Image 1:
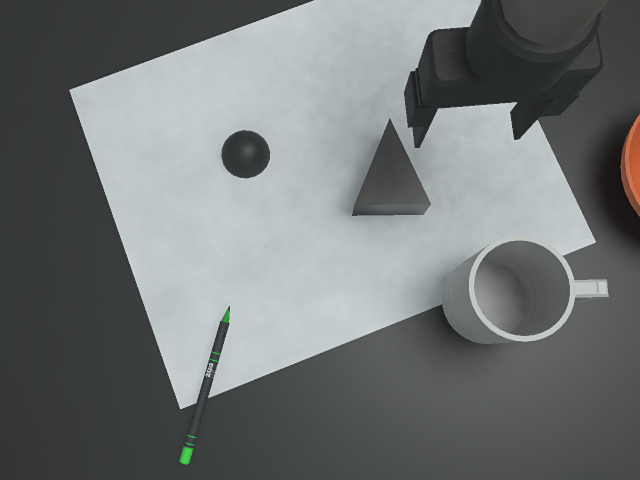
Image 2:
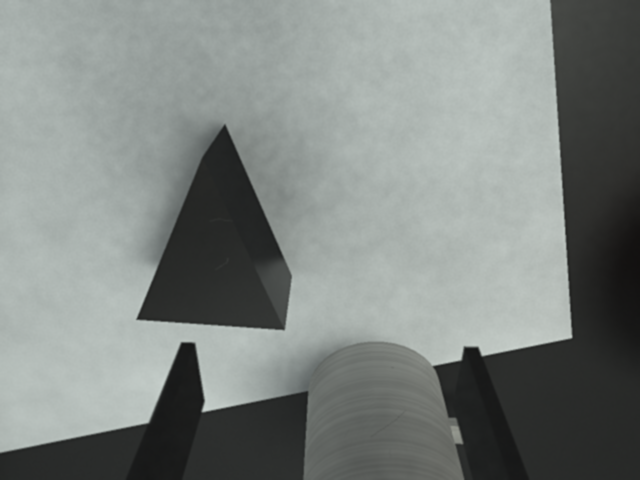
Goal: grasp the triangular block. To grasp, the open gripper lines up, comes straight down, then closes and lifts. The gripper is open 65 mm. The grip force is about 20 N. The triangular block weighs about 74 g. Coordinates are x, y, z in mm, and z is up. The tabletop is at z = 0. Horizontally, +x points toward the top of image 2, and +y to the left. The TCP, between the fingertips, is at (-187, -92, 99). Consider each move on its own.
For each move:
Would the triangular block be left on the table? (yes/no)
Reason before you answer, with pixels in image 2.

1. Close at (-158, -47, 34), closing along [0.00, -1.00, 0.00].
Open fingertips: (106, 167) and (294, 169)
Their height above the table: 34 mm
Way in: clear.
The fingers overlap it by 5 mm from their tips.
Width at the pads: 13 mm
Once gripped, the pads press on it about 25° from head-on.
Weight: about 74 g
Center of mass: (218, 249), 38 mm horizontally from the middle of where it's gripped
The pads can hold that.
Answer: no

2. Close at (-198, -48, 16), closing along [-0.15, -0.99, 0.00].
Open fingertips: (145, 232) and (301, 254)
Their height above the table: 16 mm
Way in: clear.
The fingers overlap it by 23 mm from their tips.
Width at the pads: 47 mm
Once gripped, the pads press on it about 25° from head-on.
Weight: about 74 g
Center of mass: (218, 249), 1 mm horizontally from the middle of where it's gripped
The pads can hold that.
Answer: no

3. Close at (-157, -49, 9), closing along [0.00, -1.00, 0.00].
Open fingertips: (136, 141) and (303, 142)
Their height above the table: 9 mm
Way in: clear.
The fingers overlap it by 30 mm from their tips.
Width at the pads: 12 mm
Once gripped, the pads press on it about 25° from head-on.
Weight: about 74 g
Center of mass: (218, 249), 39 mm horizontally from the middle of where it's gripped
The pads can hold that.
Answer: no

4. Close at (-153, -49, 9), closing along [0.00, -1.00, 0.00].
Open fingertips: (133, 131) and (302, 132)
Their height above the table: 9 mm
Way in: clear.
The fingers overlap it by 30 mm from their tips.
Width at the pads: 9 mm
Once gripped, the pads press on it about 25° from head-on.
Weight: about 74 g
Center of mass: (218, 249), 41 mm horizontally from the middle of where it's gripped
The pads can hold that.
Answer: no

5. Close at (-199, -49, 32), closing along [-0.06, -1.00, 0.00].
Open fingertips: (133, 261) and (301, 272)
Their height above the table: 32 mm
Way in: clear.
The fingers overlap it by 7 mm from their tips.
Width at the pads: 47 mm
Once gripped, the pads press on it about 25° from head-on.
Weight: about 74 g
Center of mass: (218, 249), 1 mm horizontally from the middle of where it's gripped
The pads can hold that.
Answer: no
